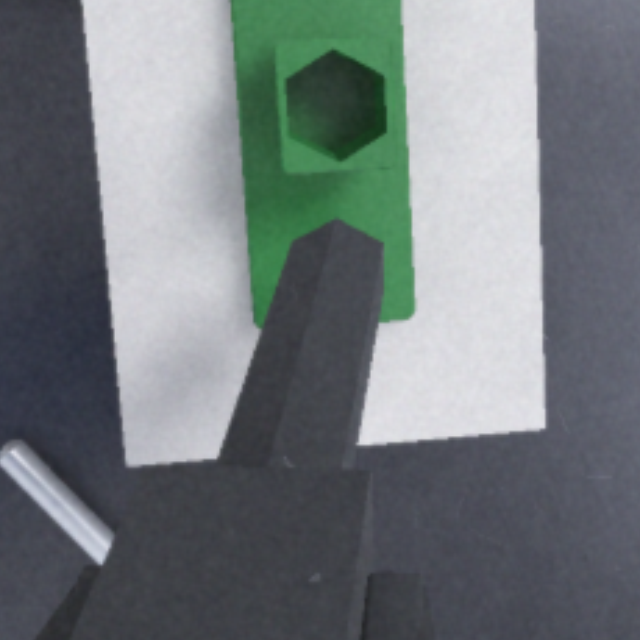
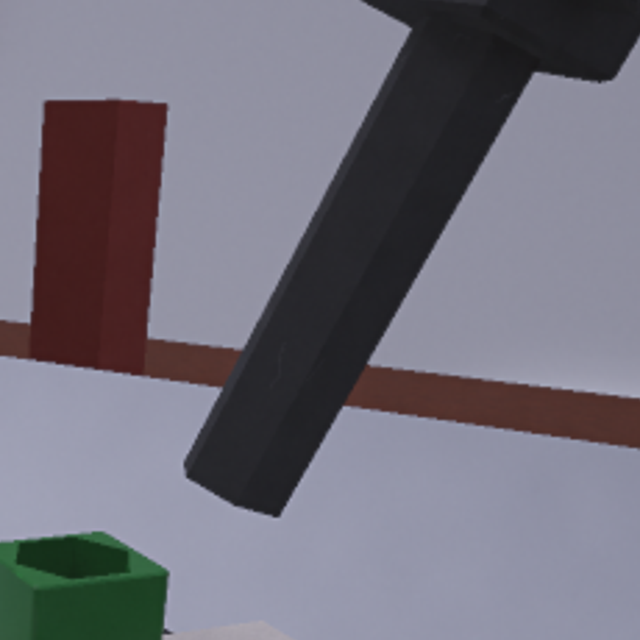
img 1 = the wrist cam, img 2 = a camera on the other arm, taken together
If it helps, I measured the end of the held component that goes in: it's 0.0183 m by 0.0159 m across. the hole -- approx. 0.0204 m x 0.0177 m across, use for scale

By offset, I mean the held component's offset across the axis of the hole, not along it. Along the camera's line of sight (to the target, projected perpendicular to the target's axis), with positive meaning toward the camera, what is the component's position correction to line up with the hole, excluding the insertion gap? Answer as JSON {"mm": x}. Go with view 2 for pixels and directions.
{"mm": 13.9}
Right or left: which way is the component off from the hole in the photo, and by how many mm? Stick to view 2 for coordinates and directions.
Right, 23.4 mm
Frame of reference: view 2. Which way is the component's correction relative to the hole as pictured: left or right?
Left
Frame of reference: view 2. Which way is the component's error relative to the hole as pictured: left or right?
Right
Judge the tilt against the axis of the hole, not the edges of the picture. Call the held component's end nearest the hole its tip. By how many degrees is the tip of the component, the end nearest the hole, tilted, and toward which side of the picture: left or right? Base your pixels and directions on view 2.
21° to the left
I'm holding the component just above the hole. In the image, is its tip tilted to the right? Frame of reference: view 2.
No
